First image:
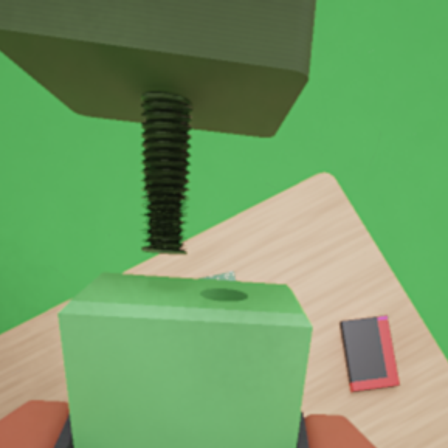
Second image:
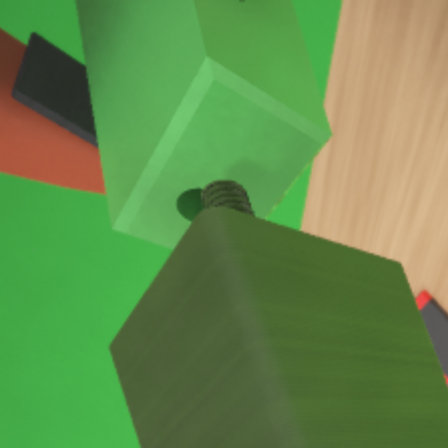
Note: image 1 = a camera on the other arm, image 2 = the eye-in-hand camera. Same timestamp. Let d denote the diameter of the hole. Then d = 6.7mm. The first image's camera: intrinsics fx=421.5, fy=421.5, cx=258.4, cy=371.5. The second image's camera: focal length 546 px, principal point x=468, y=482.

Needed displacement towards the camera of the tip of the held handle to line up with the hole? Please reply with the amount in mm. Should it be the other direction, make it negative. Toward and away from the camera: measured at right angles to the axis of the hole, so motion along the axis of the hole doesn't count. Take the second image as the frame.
-7.3
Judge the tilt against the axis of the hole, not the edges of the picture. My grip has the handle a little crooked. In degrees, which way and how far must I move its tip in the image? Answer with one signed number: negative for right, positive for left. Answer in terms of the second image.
-6°
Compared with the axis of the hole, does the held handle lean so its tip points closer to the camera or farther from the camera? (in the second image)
closer
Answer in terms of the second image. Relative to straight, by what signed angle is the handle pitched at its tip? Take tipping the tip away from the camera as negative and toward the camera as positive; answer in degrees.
+5°
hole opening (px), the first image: x=224, y=294
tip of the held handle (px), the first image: x=164, y=253
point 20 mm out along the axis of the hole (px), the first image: x=232, y=127
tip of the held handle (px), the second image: x=223, y=194
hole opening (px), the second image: x=201, y=206
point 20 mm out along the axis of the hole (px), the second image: x=226, y=323
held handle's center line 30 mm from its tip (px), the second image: x=294, y=398
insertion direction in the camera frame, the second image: [-0.29, -0.92, 0.25]
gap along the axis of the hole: 5.3 mm
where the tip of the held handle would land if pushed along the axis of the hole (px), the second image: x=216, y=163
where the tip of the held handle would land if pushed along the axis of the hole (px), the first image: x=165, y=294
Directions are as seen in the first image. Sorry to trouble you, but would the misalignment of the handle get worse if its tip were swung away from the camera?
No
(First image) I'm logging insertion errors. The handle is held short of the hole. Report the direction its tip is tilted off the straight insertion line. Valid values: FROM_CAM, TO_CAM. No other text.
TO_CAM
